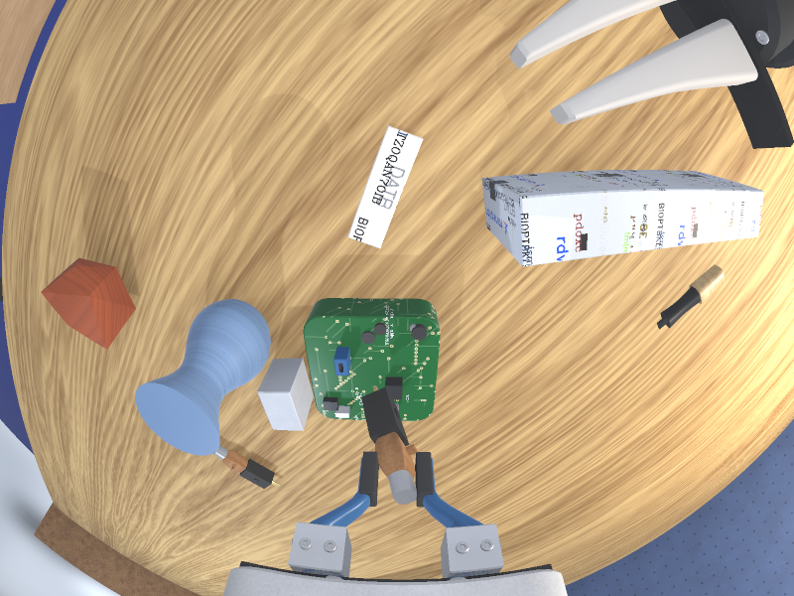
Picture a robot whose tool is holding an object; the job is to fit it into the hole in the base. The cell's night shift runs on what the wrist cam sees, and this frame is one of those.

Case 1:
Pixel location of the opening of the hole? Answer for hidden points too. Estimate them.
(341, 367)
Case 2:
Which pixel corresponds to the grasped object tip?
(376, 388)
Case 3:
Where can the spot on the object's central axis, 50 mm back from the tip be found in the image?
(397, 465)
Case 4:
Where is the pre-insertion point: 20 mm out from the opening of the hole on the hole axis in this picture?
(334, 394)
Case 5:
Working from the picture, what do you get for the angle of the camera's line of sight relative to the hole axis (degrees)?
39.2 degrees
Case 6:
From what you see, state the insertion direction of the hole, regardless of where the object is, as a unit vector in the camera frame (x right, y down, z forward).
[0.01, -0.44, 0.90]
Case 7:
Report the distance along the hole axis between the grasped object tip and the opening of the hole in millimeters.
1.7 mm
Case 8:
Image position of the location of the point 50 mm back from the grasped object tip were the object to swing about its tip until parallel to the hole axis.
(369, 467)
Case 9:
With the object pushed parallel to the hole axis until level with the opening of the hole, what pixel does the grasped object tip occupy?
(376, 386)
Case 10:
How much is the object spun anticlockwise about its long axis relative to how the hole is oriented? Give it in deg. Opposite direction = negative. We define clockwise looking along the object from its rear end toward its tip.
+21.5
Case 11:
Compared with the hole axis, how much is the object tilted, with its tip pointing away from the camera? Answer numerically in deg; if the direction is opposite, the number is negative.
+2.6
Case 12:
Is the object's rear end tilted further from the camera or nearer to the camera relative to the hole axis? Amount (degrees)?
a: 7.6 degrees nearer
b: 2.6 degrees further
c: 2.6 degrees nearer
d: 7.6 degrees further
c
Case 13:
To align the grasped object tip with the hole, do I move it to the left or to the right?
left
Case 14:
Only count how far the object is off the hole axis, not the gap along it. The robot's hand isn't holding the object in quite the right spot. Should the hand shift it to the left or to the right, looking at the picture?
It should shift it to the left.
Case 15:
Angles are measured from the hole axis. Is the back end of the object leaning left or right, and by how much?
Right, 12.7°
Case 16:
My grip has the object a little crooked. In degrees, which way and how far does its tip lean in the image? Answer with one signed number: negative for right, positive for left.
12.7°
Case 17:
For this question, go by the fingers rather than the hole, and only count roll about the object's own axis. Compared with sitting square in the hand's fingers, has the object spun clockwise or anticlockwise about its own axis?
anticlockwise
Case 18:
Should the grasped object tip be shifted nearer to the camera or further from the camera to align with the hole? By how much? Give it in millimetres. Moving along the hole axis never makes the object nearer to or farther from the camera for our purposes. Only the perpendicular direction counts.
nearer, 8.7 mm
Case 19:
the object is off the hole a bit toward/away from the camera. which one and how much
away, 8.7 mm
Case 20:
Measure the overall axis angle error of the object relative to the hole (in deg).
12.9 degrees
